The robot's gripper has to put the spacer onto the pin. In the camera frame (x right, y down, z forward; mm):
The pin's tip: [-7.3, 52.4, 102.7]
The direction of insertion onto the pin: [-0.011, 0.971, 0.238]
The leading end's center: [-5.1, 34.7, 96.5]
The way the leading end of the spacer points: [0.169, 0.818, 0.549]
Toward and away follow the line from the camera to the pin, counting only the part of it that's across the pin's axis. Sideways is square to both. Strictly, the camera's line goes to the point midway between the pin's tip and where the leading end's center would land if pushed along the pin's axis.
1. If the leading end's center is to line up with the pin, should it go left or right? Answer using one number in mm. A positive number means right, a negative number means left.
-2

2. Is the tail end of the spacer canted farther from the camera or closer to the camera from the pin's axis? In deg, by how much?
20 degrees closer

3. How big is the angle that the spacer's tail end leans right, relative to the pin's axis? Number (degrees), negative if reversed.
-12

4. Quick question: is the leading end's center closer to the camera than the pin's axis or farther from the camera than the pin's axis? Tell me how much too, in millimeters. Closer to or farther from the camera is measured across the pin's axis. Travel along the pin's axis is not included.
2 mm closer
